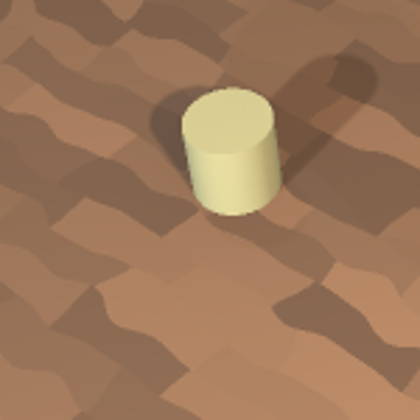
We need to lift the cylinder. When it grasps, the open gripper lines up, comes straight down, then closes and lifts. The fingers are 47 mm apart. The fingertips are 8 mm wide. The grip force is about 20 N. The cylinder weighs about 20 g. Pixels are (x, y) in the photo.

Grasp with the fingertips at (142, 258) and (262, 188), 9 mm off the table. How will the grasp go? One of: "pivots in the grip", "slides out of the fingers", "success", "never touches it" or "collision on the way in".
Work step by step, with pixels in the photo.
Way in: a finger hits the cylinder at (264, 138).
Answer: collision on the way in
